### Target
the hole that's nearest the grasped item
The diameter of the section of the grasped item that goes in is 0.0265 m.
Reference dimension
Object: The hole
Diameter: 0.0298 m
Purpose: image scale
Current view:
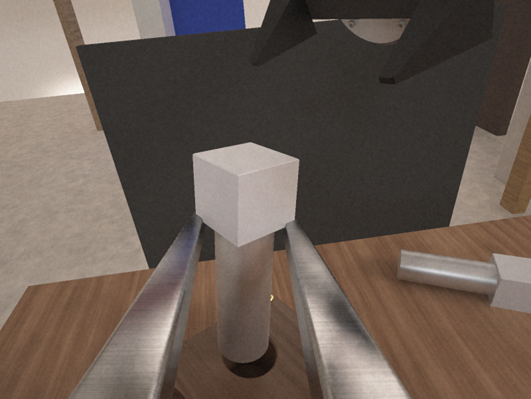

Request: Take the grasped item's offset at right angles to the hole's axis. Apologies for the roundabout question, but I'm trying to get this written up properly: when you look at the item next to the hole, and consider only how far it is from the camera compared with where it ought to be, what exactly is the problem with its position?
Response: It's too close to the camera
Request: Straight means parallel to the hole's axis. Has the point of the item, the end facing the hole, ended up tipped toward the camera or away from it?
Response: Toward the camera
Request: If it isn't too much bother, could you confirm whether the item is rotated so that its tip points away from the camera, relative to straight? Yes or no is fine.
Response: No
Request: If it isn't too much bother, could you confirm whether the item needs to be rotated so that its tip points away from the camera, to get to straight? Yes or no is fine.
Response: Yes
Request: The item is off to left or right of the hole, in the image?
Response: Left
